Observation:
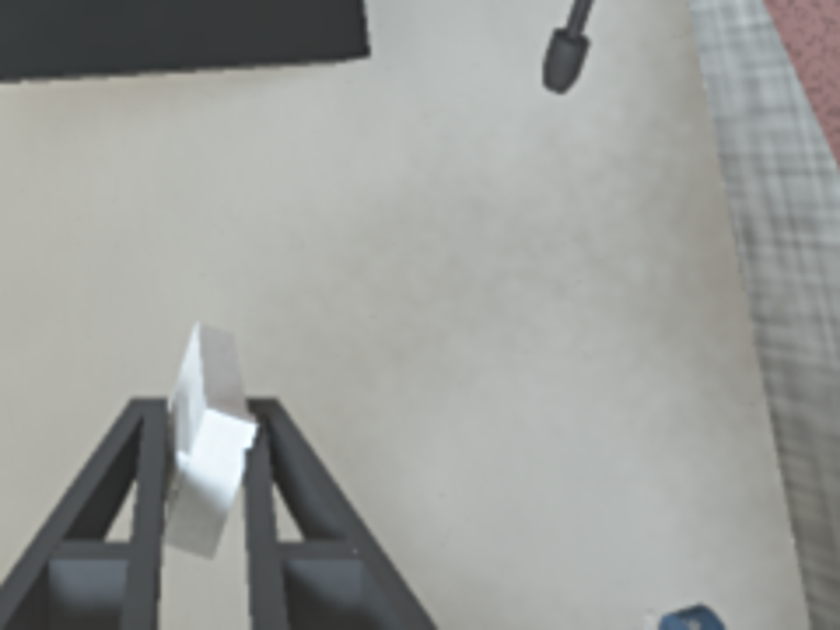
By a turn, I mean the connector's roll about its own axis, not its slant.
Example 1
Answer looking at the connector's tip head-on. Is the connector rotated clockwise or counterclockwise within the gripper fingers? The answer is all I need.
Counterclockwise

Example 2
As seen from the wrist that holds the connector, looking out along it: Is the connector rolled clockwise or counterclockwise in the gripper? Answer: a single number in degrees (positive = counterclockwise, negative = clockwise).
-19

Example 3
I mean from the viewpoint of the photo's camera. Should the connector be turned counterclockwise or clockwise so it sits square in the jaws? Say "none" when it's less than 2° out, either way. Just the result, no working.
Counterclockwise
